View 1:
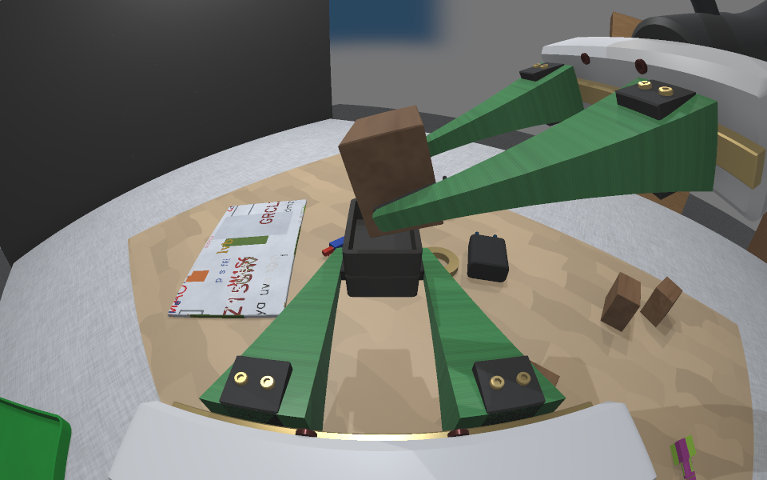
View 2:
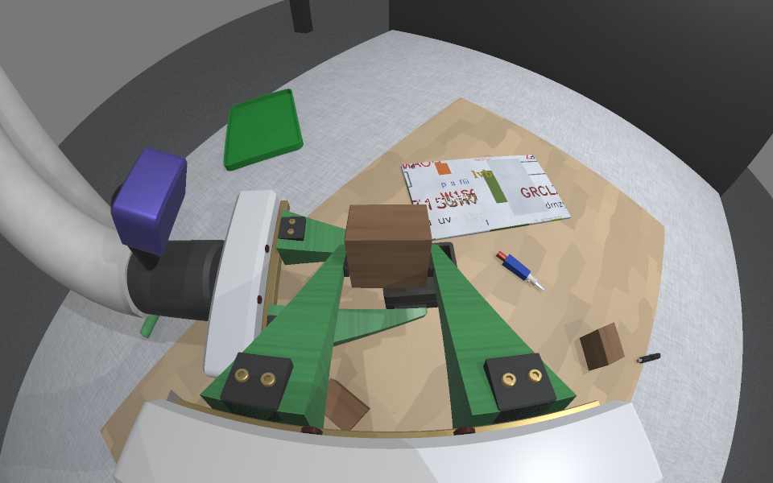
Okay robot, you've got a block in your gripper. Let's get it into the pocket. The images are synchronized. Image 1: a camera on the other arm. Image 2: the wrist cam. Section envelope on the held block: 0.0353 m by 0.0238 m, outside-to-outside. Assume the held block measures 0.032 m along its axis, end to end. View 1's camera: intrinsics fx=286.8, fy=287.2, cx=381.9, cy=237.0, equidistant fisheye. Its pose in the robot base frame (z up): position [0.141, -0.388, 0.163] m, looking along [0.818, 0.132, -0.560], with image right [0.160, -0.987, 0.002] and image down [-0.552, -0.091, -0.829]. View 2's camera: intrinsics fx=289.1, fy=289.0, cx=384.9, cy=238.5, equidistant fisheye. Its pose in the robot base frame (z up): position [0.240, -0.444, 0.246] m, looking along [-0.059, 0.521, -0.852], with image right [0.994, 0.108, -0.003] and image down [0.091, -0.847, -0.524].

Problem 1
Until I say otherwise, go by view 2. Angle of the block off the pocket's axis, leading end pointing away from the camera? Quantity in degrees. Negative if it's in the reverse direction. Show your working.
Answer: If it were straight, the block would be seen about 26° from end-on
It's seen about 41° from end-on
Its back end leans 41 - 26 = 15° farther from the camera, so its leading end points closer to the camera
Answer: -15
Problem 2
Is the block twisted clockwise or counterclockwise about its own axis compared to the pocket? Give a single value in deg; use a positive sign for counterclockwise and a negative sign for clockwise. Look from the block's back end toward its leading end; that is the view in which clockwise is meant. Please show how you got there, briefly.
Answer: Across its leading end, its midline runs from [354, 269] to [422, 269]
Matched to the pocket, that would run from [354, 271] to [422, 268]
So it's rolled about 3° clockwise
Answer: -3
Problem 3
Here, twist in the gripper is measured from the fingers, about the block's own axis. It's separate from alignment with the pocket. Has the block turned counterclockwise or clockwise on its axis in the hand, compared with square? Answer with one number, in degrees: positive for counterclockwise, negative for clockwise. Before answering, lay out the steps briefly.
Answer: Across its leading end, its midline runs from [354, 269] to [422, 269]
Square in the fingers, that would run from [354, 269] to [422, 269]
So it's rolled about 0°
Answer: 0
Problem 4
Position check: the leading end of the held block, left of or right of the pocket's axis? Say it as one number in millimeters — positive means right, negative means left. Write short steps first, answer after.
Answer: Leading end at [388, 269], pocket at [420, 268]
Gap along the axis ≈ 19.5 mm
Pushed straight in, it lands at [390, 284]
Its miss has a component of 29.4 px left
Scale that way ≈ 1.75 px/mm
Offset = 29.4 / 1.75 = 16.8 mm
Answer: -16.8
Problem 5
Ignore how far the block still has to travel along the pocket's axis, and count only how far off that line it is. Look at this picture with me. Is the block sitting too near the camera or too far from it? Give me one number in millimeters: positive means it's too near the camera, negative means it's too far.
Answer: +10.2 mm
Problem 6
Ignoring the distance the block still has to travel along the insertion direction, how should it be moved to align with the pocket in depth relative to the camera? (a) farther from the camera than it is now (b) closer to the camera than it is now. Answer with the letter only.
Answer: a
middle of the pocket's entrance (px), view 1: [382, 222]
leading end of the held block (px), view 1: [405, 205]
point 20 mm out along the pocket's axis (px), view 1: [382, 182]
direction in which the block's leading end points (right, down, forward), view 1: [0.26, 0.80, 0.54]
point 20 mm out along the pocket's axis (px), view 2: [421, 251]
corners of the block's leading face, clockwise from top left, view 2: [356, 253], [421, 253], [424, 287], [352, 287]
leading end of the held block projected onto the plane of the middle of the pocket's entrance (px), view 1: [403, 246]
